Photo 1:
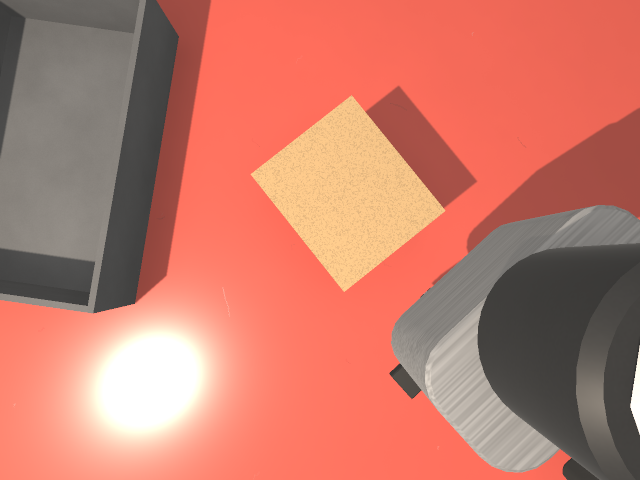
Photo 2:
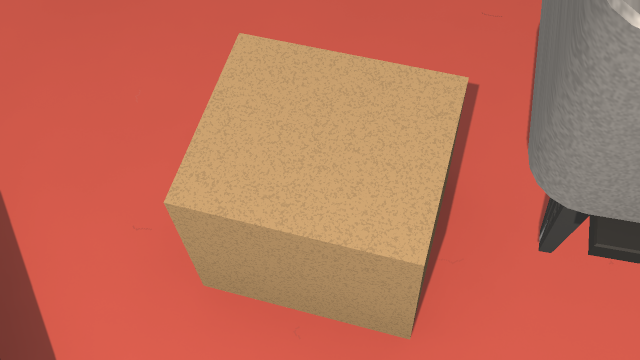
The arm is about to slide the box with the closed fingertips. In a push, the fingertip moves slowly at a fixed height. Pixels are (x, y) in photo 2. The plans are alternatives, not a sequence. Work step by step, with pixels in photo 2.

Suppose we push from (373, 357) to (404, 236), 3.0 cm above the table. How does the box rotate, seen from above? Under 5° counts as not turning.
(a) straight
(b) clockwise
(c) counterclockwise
Center of mass: (326, 189)
Looking along the push, its line passes 3.3 cm right of the center of mass.
Pushing on the right turns it counterclockwise.
Answer: c

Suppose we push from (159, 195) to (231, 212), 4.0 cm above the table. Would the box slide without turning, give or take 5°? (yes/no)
Center of mass: (326, 189)
Looking along the push, its line passes 2.1 cm right of the center of mass.
Pushing on the right turns it counterclockwise.
Answer: no

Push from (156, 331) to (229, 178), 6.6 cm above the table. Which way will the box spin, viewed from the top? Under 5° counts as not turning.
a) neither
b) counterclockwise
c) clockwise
Center of mass: (326, 189)
Looking along the push, its line passes 2.6 cm left of the center of mass.
Pushing on the left turns it clockwise.
Answer: c

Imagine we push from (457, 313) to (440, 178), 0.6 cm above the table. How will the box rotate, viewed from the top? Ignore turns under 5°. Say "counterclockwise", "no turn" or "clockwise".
Center of mass: (326, 189)
Looking along the push, its line passes 4.9 cm right of the center of mass.
Pushing on the right turns it counterclockwise.
Answer: counterclockwise

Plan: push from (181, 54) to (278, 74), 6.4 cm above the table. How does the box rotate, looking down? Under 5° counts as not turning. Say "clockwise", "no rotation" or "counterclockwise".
Center of mass: (326, 189)
Looking along the push, its line passes 2.8 cm left of the center of mass.
Pushing on the left turns it clockwise.
Answer: clockwise

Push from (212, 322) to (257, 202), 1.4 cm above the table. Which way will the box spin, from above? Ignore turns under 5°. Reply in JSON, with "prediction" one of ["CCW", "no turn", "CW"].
Center of mass: (326, 189)
Looking along the push, its line passes 3.0 cm left of the center of mass.
Pushing on the left turns it clockwise.
Answer: {"prediction": "CW"}
